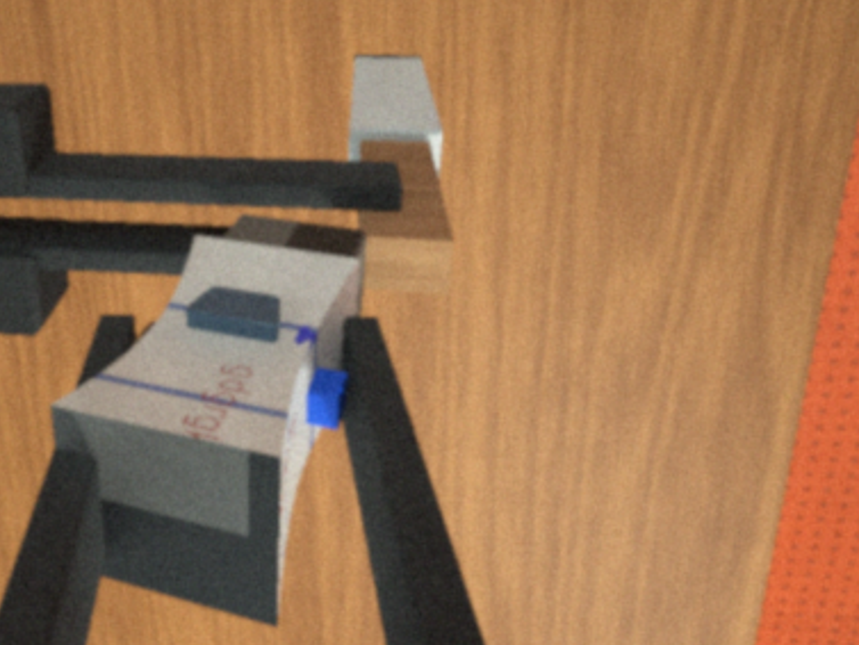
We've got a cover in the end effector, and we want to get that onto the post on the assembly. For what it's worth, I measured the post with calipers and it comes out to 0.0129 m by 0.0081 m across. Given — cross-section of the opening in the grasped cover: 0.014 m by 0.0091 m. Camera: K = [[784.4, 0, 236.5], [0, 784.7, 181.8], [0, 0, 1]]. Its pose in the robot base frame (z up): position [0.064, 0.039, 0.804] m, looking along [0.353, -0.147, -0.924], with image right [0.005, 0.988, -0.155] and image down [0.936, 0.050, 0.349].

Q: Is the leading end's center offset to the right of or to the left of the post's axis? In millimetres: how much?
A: left, 14.2 mm
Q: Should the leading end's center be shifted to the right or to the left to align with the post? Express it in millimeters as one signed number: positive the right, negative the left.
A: 14.2
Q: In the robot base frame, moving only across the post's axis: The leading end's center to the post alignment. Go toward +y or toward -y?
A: +y
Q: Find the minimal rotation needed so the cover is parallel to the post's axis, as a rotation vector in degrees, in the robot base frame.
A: [-9, -1, 0]
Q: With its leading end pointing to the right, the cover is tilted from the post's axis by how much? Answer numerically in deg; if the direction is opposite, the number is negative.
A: 9
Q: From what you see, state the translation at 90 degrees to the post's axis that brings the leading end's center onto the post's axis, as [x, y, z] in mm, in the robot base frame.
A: [0.1, 14.2, 0.0]
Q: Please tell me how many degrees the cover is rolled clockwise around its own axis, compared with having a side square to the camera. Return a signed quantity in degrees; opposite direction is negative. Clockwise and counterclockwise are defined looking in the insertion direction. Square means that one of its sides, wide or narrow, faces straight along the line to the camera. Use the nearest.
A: -23
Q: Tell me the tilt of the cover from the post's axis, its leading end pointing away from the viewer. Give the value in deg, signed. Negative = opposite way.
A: -1
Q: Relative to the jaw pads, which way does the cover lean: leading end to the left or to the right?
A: right
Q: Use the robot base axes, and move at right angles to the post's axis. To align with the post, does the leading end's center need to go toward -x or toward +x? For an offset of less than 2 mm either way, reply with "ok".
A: ok
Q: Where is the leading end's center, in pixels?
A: (300, 263)
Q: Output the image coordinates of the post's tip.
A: (403, 265)
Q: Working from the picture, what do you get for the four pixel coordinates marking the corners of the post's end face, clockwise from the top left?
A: (357, 236), (453, 241), (448, 294), (355, 288)
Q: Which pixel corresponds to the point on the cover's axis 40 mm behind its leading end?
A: (199, 453)
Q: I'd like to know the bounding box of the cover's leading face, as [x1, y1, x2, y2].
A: [239, 212, 367, 314]
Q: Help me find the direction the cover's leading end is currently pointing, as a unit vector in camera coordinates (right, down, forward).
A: [0.31, -0.36, 0.88]
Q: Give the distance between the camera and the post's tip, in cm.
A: 11.2 cm
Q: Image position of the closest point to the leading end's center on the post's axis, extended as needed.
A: (403, 270)
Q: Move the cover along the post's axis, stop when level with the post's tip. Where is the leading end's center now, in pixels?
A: (301, 258)
